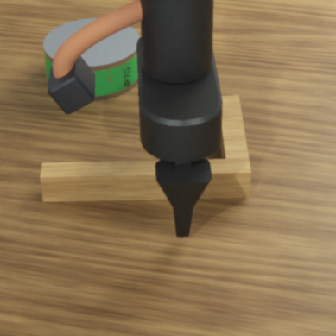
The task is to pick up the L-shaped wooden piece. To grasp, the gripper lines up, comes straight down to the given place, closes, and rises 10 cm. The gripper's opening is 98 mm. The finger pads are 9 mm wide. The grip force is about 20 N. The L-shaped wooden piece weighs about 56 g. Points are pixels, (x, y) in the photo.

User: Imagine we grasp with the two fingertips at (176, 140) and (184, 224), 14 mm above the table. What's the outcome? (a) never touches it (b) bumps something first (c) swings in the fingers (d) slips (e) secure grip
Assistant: e
